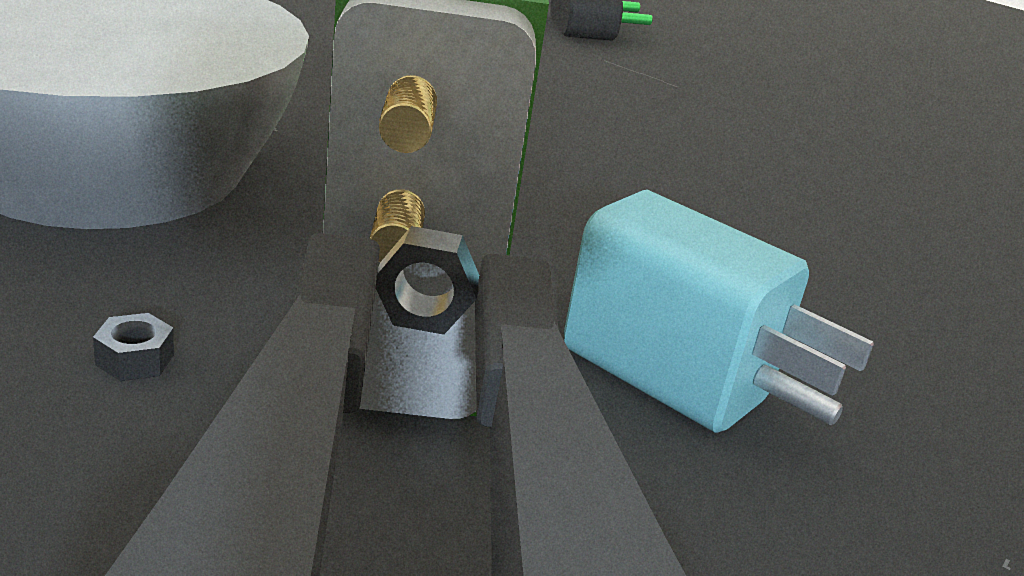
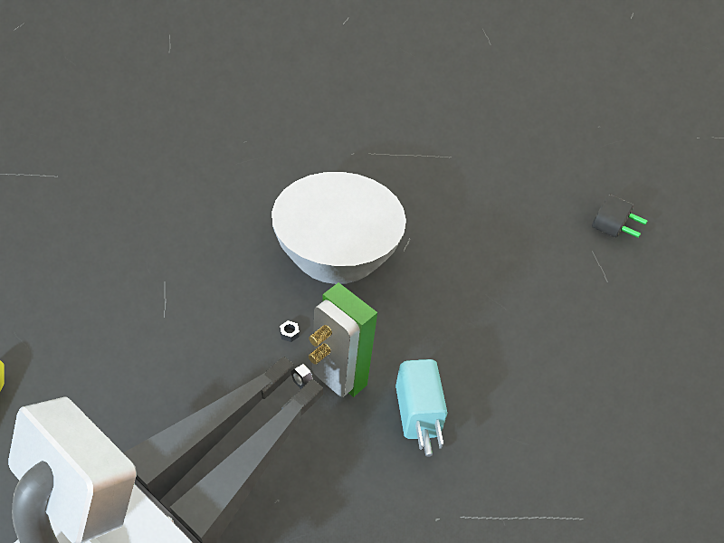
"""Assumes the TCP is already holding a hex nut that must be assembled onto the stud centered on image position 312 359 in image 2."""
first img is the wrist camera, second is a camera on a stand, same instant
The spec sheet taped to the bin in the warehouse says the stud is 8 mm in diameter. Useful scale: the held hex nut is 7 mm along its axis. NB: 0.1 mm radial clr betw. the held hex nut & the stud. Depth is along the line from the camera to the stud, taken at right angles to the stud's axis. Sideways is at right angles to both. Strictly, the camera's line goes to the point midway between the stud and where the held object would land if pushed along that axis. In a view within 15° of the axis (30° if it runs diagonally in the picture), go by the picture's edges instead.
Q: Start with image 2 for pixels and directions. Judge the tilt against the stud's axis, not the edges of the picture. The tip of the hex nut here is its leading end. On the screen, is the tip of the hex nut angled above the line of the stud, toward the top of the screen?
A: No
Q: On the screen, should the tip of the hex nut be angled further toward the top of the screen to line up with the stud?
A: Yes
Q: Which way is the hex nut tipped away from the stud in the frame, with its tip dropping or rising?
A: dropping
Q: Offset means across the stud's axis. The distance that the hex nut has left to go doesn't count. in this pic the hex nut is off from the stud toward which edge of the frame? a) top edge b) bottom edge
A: b
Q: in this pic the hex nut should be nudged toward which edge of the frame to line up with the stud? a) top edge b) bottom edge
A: a
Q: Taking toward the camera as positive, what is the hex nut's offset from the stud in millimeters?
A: 5 mm
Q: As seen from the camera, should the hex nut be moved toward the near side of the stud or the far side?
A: far
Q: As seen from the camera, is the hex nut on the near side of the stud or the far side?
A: near
